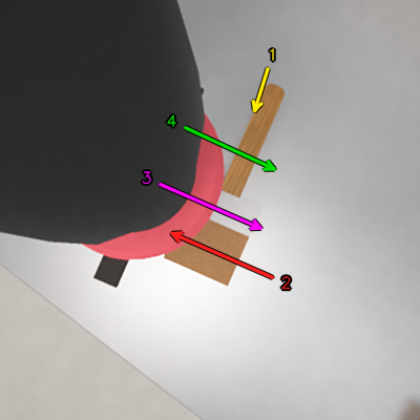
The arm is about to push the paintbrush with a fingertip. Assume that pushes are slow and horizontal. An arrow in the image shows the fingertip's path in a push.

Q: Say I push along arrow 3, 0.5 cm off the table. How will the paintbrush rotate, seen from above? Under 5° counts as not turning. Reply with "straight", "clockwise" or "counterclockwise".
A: counterclockwise
